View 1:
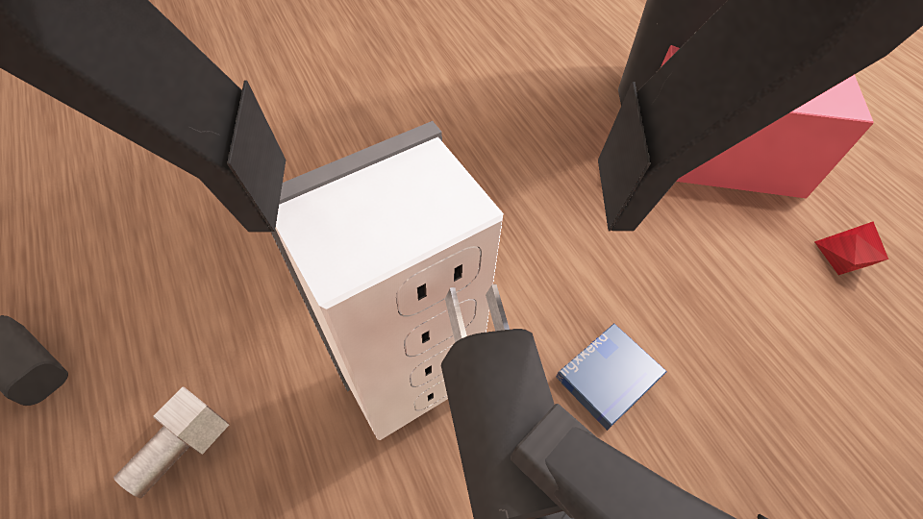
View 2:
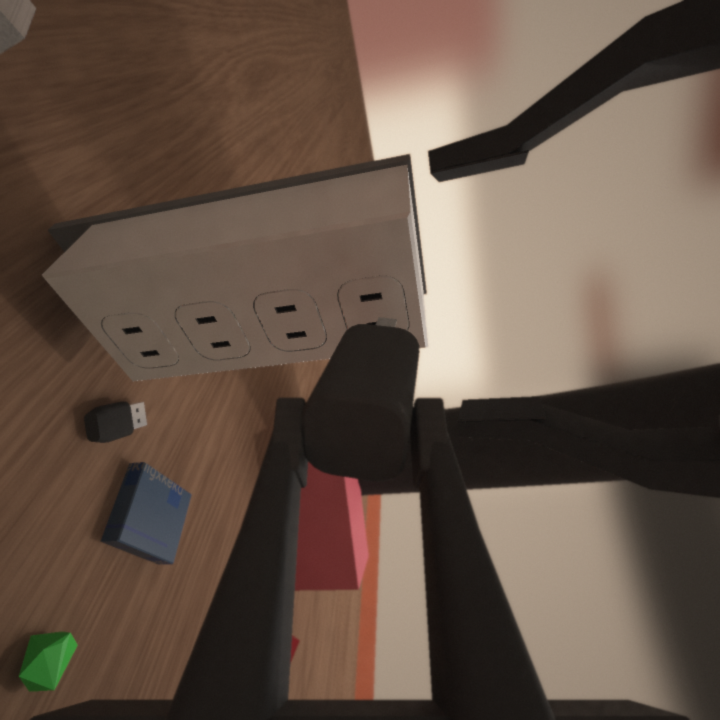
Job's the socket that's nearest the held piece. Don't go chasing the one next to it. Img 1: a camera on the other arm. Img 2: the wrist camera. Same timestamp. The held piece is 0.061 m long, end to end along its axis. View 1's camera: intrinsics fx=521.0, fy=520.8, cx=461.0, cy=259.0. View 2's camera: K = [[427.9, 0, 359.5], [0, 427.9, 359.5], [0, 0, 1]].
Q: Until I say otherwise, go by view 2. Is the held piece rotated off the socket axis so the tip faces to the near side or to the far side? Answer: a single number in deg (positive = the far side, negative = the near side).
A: 18
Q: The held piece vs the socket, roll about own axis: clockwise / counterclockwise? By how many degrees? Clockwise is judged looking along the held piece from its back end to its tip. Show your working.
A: Across its tip, its midline runs from (377, 335) to (395, 337)
Matched to the socket, that would run from (377, 337) to (395, 335)
So it's rolled about 12° clockwise
So: 12° clockwise
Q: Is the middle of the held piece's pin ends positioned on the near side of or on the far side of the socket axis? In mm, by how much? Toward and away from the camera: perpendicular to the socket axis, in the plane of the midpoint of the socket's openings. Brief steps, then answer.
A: View 2: tip at (386, 336), socket at (374, 311)
View 1: tip at (470, 290), socket at (440, 282)
Let g be the gap along the axis, d the offset away from view 2's camera, and s the offset to the right in view 2
s ≈ 4.6 mm
In view 2 it looks 8.6 mm out along the axis: 0.62 g + 0.78 d - 0.02 s = 8.6
In view 1 it looks 6.9 mm out along the axis: 0.9 g + 0.2 d - 0.39 s = 6.9
Solving: g = 8.7 mm, d = 4.2 mm
So: 4.2 mm to the far side
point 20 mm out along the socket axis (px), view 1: (476, 334)
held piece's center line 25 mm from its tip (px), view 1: (491, 372)
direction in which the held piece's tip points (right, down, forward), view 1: [-0.22, -0.85, 0.47]
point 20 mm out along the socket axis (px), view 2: (372, 349)
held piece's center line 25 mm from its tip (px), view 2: (376, 369)
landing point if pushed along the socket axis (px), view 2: (386, 320)
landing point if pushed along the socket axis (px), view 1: (454, 268)
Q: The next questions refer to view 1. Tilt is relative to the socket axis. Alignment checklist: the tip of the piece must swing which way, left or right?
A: left
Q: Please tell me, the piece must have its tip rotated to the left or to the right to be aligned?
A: To the left.
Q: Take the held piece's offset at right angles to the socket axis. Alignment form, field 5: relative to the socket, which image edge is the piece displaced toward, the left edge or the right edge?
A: Right edge
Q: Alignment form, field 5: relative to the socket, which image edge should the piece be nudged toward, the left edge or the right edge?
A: Left edge
